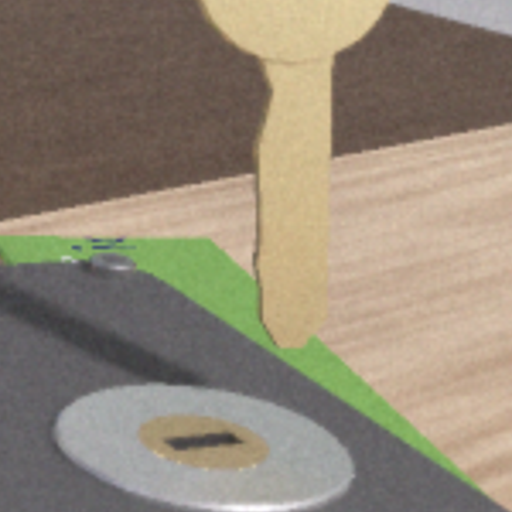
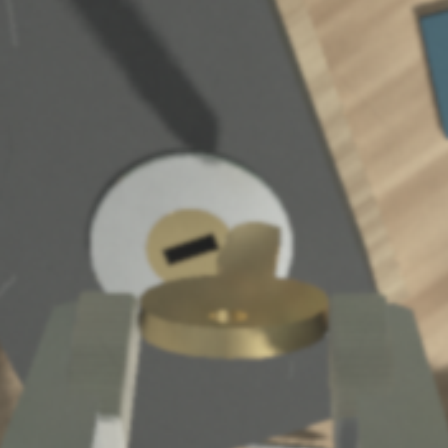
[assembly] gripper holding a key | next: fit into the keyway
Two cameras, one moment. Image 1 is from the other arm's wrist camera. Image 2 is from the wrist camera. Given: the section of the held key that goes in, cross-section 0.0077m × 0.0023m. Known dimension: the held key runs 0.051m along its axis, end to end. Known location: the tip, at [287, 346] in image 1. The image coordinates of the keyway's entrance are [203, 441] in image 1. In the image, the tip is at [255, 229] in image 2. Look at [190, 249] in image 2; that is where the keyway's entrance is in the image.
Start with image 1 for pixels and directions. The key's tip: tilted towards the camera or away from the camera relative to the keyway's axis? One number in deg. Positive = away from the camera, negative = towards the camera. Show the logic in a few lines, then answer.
If it were straight, the key would be seen about 70° from end-on
It's seen about 79° from end-on
Its tail end leans 79 - 70 = 9° away from the camera, so its tip points towards the camera
So: -9
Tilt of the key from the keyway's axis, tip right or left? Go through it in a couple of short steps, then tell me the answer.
Tip at [287, 346]
30 mm back along its center line: [292, 58]
If it were straight, that would be at [336, 67]
The difference has a component of 44.6 px left
At about 10.04 px/mm, that's 44.6 / 10.04 = 4.4 mm
Its tail end leans asin(4.4 / 30) = 8° that way, so its tip points right
So: right
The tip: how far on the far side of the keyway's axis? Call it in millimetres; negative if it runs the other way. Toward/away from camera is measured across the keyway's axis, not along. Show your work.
Image 1: tip at [287, 346], keyway at [203, 441]
Image 2: tip at [255, 229], keyway at [190, 249]
Let g be the gap along the axis, d the offset away from image 1's camera, and s the offset to the right in image 1
s ≈ 7.0 mm
In image 1 it looks 11.3 mm out along the axis: 0.92 g + 0.39 d - 0.01 s = 11.3
In image 2 it looks -3.1 mm out along the axis: 0.44 g - 0.87 d + 0.22 s = -3.1
Solving: g = 8.3 mm, d = 9.5 mm
So: 9.5
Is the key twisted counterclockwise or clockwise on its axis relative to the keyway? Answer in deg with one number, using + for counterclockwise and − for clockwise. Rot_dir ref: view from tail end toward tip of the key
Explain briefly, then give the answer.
Across its tip, its midline runs from [277, 346] to [298, 345]
Matched to the keyway, that would run from [278, 347] to [296, 345]
So it's rolled about 20° clockwise
So: -20
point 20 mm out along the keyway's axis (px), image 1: [232, 259]
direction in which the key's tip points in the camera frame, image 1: [0.03, 0.98, 0.22]
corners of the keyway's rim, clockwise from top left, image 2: [161, 249], [213, 232], [220, 249], [168, 266]
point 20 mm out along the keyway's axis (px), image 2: [189, 313]
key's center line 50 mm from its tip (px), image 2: [226, 341]
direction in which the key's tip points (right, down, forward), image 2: [0.05, -0.04, 1.00]
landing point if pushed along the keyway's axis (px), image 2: [253, 206]
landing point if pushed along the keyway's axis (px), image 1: [275, 418]
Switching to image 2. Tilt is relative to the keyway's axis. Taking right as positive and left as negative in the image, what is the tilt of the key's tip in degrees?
5°
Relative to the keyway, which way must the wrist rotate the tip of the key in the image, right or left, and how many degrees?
Left, 5 degrees
